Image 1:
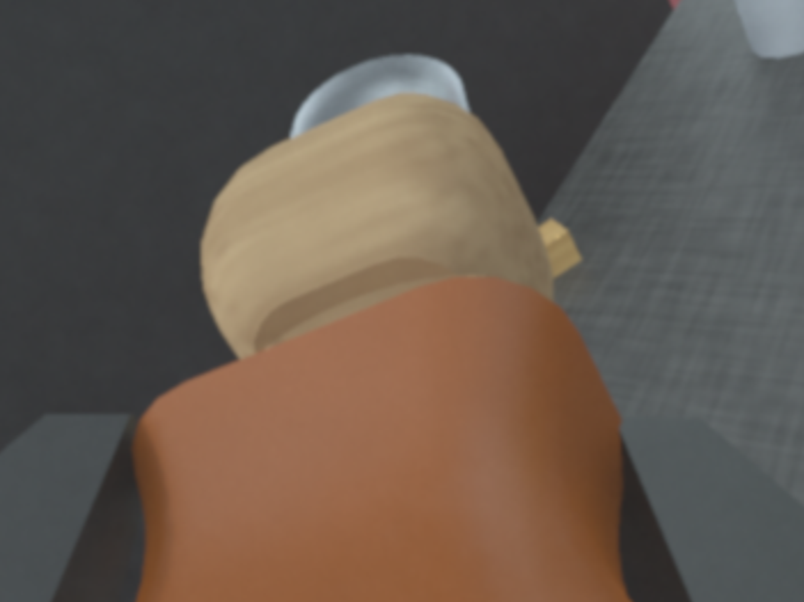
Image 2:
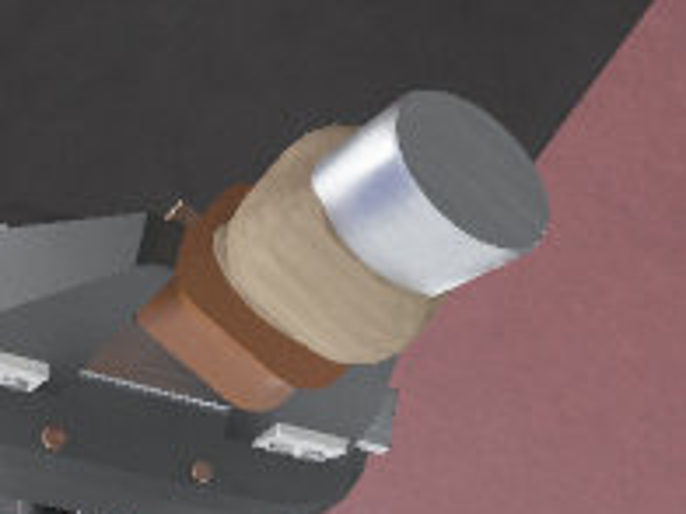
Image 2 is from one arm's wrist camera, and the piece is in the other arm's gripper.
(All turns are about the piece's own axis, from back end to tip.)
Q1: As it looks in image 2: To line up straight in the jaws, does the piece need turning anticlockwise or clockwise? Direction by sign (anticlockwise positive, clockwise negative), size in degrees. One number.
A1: 26
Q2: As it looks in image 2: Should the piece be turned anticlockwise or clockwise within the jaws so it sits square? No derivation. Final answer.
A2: Anticlockwise
